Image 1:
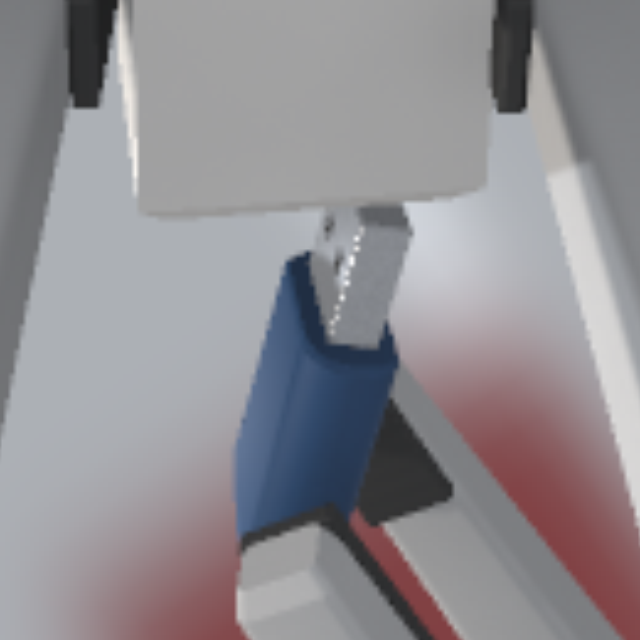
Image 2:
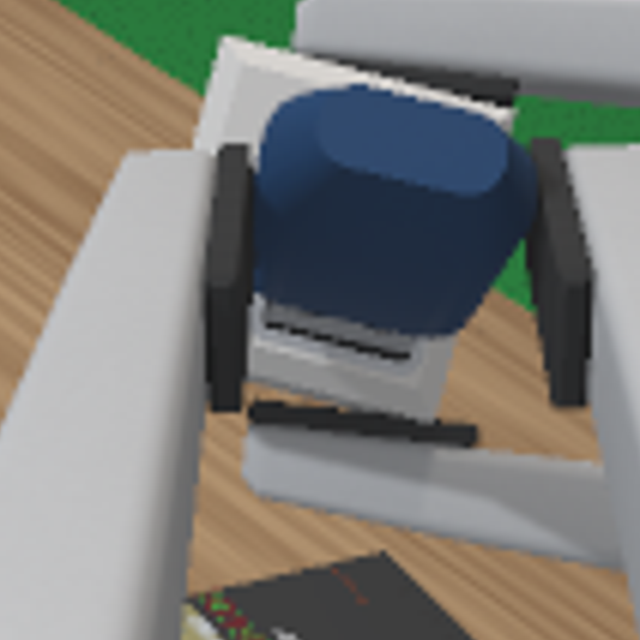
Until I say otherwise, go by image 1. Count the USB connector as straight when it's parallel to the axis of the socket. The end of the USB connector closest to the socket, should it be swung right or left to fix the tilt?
It should be swung left.

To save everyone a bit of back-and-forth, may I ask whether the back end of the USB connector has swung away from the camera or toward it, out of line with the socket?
Toward

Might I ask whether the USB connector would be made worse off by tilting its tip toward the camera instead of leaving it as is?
No
